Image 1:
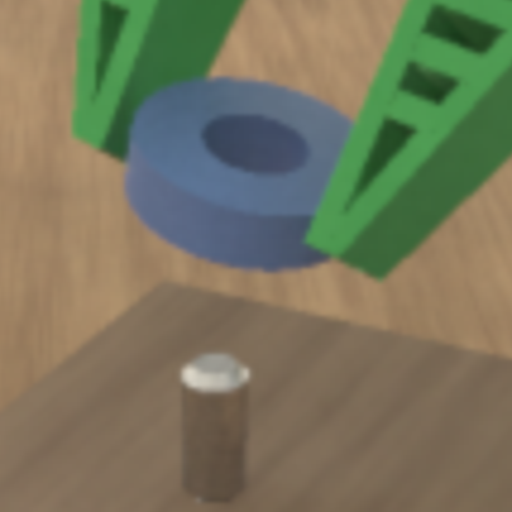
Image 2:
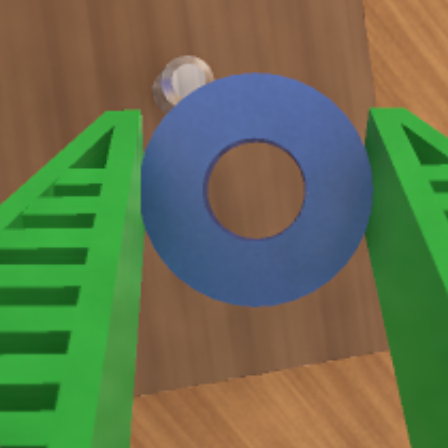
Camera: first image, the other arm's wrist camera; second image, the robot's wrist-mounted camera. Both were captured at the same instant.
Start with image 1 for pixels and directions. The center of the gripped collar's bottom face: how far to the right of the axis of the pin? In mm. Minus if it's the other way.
+3

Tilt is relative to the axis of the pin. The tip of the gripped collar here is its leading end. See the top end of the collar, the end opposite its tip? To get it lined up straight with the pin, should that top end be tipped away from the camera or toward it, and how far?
Away from the camera, 9.8 degrees.

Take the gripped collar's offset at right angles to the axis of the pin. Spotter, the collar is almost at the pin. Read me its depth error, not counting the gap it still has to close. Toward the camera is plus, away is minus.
-15 mm
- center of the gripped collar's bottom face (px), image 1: (243, 200)
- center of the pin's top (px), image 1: (215, 363)
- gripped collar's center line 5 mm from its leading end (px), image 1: (252, 159)
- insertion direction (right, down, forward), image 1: [0.02, 0.80, 0.60]
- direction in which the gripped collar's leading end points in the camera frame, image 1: [-0.14, 0.67, 0.73]
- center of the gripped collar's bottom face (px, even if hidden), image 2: (255, 190)
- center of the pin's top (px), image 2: (189, 81)
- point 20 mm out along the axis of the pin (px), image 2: (214, 62)
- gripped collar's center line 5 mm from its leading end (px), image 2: (254, 189)
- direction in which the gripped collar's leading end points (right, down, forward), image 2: [0.10, 0.01, 0.99]
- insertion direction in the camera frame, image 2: [-0.14, -0.03, 0.99]
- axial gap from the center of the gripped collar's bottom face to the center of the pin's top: 11 mm
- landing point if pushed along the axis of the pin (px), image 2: (237, 188)
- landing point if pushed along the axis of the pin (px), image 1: (241, 299)

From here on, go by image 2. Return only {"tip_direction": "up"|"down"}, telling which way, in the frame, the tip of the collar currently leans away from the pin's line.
{"tip_direction": "down"}

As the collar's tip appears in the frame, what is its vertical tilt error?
Tip tilted down
